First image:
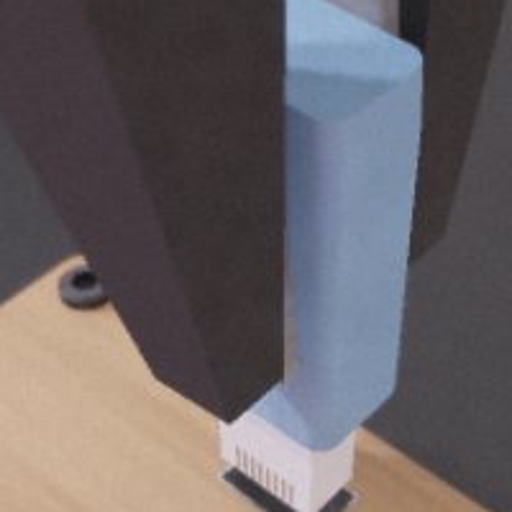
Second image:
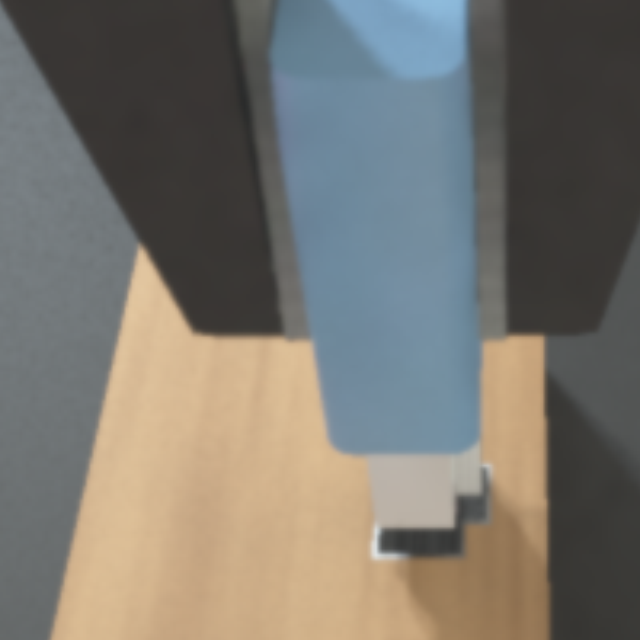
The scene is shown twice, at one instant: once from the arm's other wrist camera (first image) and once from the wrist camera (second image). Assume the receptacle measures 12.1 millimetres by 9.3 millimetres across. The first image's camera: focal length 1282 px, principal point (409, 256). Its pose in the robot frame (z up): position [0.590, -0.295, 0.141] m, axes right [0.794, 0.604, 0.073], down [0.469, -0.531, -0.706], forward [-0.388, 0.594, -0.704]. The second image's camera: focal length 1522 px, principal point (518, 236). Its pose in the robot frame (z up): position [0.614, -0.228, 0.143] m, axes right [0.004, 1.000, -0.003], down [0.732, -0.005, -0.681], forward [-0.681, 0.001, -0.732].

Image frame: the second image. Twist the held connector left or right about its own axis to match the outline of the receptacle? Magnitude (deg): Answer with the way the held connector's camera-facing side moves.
0°
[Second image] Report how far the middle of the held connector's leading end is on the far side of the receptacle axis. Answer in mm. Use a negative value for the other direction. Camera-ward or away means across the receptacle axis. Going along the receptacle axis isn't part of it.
0.1
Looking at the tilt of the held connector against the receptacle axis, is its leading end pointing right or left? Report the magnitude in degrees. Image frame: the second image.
0°
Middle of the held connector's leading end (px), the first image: (286, 467)
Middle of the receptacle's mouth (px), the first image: (288, 487)
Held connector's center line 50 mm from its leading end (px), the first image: (290, 68)
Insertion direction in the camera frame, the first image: [-0.07, 0.71, 0.70]
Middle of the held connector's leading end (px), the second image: (418, 470)
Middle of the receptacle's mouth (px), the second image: (421, 494)
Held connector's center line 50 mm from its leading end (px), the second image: (377, 14)
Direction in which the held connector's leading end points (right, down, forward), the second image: [0.00, 0.68, 0.73]
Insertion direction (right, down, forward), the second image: [0.00, 0.68, 0.73]
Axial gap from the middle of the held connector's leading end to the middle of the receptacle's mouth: 3.4 mm
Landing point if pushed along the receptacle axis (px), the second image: (420, 493)
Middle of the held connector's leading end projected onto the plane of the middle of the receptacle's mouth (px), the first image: (286, 487)
